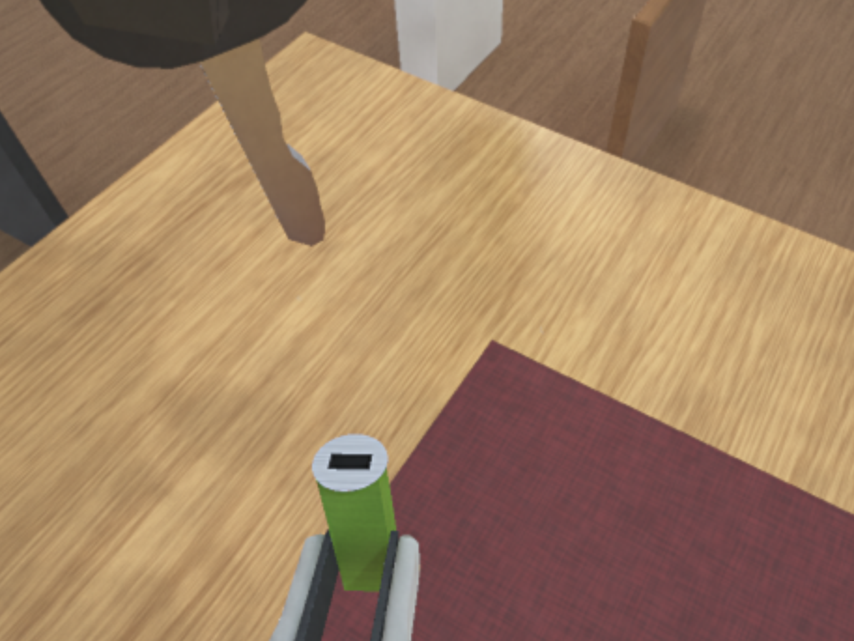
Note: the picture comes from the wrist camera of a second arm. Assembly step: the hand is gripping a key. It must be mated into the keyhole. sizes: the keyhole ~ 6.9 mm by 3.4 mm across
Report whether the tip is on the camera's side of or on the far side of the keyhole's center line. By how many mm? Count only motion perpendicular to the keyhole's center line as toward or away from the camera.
far side, 3.7 mm
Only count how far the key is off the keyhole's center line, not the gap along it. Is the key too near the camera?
No
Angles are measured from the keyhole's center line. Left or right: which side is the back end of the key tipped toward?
Left
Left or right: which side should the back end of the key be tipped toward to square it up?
Right
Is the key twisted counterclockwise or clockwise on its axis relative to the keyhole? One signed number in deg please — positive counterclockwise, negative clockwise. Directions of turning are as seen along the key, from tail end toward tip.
30
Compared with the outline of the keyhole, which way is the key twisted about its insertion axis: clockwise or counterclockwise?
It's twisted counterclockwise.
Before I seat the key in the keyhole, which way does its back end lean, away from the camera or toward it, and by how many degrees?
Toward the camera, by 20 degrees.
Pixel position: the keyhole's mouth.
(350, 461)
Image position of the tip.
(313, 236)
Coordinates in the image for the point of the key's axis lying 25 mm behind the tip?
(245, 82)
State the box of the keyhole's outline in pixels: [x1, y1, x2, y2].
[327, 453, 372, 470]
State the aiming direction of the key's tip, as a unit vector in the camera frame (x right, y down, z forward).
[0.03, 0.43, 0.90]
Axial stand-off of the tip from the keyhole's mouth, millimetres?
40.0 mm
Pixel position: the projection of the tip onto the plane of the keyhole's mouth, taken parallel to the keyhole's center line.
(353, 443)
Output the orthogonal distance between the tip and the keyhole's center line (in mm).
3.9 mm
